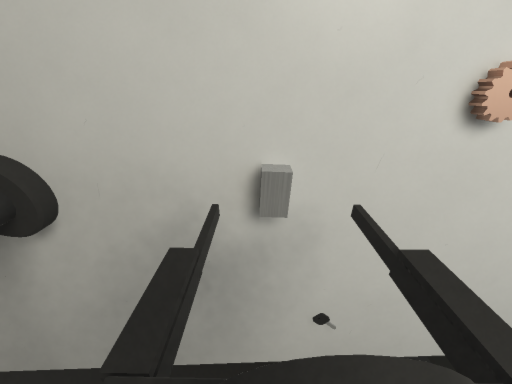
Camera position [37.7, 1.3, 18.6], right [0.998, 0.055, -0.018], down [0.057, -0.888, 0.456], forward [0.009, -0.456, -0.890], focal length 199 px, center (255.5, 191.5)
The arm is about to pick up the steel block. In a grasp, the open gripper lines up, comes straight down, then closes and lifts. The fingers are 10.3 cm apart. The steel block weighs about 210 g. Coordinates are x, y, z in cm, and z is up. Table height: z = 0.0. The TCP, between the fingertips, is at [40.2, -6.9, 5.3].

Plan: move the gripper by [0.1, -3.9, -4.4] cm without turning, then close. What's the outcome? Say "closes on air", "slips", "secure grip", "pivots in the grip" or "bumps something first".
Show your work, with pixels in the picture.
Open fingertips: [228, 218] and [325, 219]
Their height above the table: 0.9 cm
Way in: clear.
Between the pads: nothing. They close 0.4 cm to the side of it.
Answer: closes on air

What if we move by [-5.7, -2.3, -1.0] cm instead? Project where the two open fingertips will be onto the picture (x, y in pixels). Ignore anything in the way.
[157, 222] and [274, 222]

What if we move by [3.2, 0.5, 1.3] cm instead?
[260, 216] and [406, 217]

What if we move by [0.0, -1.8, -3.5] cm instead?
[226, 206] and [331, 206]

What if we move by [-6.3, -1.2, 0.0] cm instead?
[141, 217] and [269, 217]

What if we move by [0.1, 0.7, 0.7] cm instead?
[218, 207] and [359, 207]

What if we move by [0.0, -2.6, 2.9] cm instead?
[213, 261] and [358, 262]

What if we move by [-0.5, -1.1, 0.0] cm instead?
[213, 220] and [341, 221]

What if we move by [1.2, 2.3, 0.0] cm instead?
[235, 183] and [377, 184]
